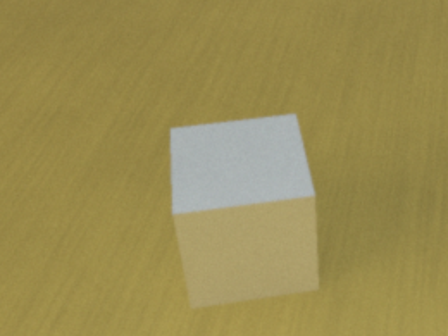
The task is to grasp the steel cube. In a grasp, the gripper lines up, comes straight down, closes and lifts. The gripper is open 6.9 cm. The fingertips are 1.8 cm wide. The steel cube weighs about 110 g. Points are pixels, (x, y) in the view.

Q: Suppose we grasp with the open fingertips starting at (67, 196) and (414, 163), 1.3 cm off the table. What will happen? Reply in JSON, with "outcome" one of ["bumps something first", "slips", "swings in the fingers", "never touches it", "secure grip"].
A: {"outcome": "secure grip"}
